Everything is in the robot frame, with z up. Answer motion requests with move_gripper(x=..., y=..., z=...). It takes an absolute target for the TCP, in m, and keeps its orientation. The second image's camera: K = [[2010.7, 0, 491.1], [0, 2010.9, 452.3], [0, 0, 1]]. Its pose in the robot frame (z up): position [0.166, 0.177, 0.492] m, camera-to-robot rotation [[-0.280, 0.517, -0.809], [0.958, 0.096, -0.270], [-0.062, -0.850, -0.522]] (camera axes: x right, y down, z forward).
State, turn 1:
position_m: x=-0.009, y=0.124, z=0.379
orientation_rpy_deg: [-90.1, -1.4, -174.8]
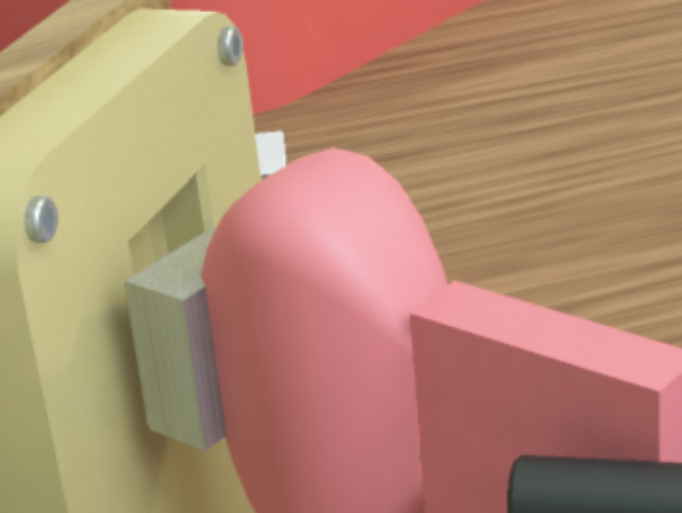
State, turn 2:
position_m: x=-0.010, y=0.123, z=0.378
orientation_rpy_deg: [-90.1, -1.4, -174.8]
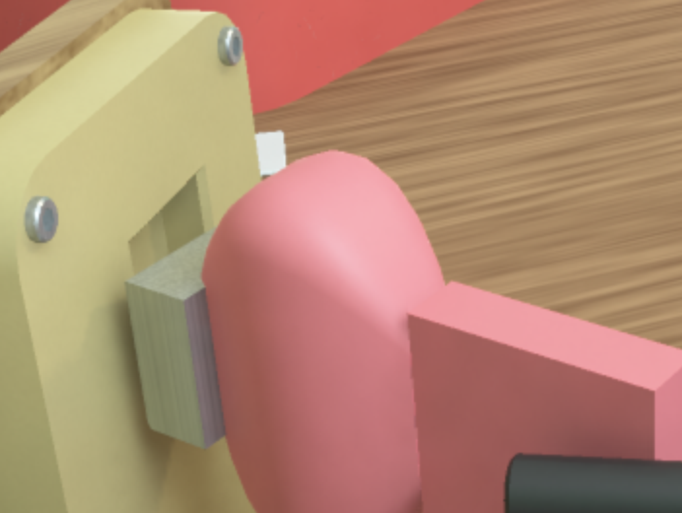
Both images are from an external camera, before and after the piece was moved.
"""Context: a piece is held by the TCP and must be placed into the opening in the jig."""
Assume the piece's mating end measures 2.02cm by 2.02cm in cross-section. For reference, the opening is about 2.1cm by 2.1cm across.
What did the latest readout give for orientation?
[-90.1, -1.4, -174.8]
